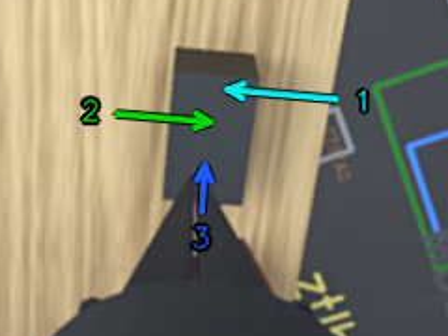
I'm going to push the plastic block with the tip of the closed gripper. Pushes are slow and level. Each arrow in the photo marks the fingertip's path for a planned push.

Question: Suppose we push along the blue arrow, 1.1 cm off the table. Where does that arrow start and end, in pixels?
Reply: From (201, 212) to (204, 165)

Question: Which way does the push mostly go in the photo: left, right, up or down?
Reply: up

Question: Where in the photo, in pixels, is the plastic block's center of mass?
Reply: (208, 125)

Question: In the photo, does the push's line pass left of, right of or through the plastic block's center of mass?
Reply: Through it

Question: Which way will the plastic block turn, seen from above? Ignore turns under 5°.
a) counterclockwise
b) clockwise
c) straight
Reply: c
